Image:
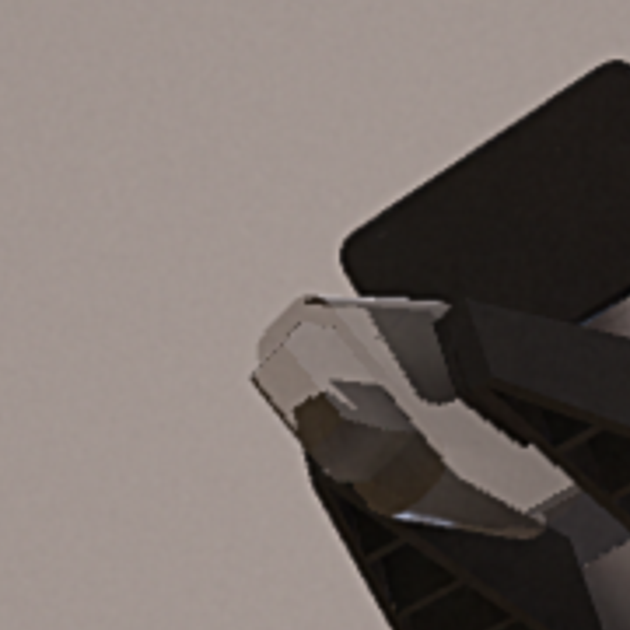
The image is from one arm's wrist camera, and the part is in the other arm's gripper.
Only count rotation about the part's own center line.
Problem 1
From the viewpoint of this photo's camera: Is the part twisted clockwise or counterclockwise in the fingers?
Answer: Counterclockwise
